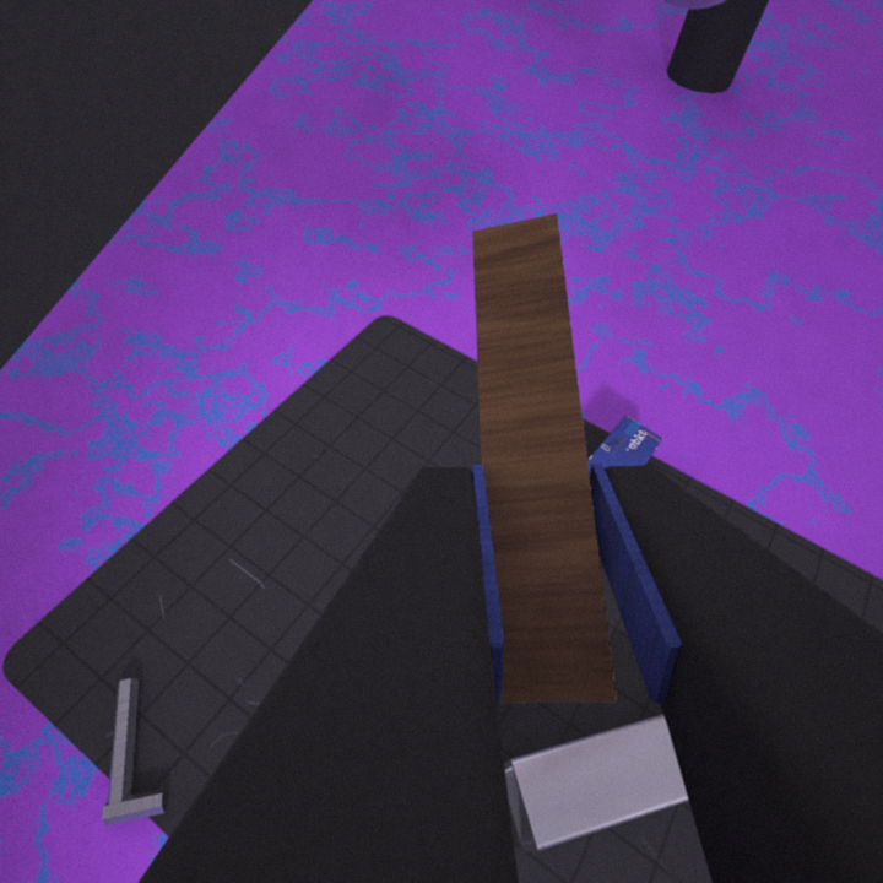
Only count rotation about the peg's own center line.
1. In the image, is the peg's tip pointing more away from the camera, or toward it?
away
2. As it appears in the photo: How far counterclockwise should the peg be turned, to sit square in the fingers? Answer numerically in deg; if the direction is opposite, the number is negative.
-15
